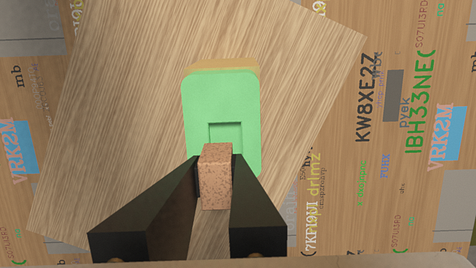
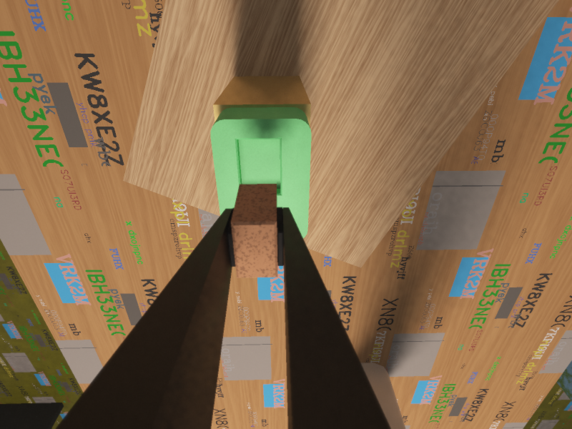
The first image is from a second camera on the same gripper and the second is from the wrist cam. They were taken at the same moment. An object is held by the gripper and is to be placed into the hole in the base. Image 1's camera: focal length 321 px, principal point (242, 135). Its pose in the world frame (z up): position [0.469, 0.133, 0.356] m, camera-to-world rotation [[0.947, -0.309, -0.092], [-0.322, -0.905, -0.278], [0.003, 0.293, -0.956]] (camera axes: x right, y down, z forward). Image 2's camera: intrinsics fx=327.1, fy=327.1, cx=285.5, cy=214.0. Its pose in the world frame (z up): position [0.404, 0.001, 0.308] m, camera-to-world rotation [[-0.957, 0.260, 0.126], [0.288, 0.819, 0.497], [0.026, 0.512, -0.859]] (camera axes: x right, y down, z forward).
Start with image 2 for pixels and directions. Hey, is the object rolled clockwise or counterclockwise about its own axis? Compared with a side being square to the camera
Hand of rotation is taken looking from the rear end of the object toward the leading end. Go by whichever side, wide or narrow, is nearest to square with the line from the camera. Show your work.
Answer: Across its leading end, its midline runs from (243, 209) to (275, 208)
Square to the camera, that would run from (243, 207) to (275, 210)
So it's rolled about 7° counterclockwise
So: Counterclockwise
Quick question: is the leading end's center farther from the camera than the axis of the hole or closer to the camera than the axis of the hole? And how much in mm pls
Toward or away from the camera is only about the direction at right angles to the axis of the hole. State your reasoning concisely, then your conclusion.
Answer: Image 2: leading end at (259, 208), hole at (259, 168)
Image 1: leading end at (219, 163), hole at (225, 145)
Let g be the gap along the axis, d the offset away from image 2's camera, and s the offset to the right in image 2
s ≈ 1.9 mm
In image 2 it looks 18.3 mm out along the axis: 0.39 g + 0.92 d - 0.01 s = 18.3
In image 1 it looks 10.9 mm out along the axis: 0.32 g - 0.94 d + 0.05 s = 10.9
Solving: g = 41.1 mm, d = 2.5 mm
So: Farther, 2.5 mm
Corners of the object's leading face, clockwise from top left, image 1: (206, 144), (230, 143), (232, 181), (209, 182)
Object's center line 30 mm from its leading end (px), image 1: (216, 185)
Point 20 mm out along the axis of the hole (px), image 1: (224, 155)
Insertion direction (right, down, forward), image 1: [0.00, -0.29, 0.96]
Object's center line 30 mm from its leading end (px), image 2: (255, 248)
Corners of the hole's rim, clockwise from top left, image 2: (236, 139), (279, 139), (280, 194), (241, 194)
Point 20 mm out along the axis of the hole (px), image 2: (258, 183)
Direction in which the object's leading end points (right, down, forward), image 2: [-0.03, -0.51, 0.86]
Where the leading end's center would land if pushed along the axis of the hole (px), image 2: (262, 172)
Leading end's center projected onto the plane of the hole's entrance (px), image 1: (223, 141)
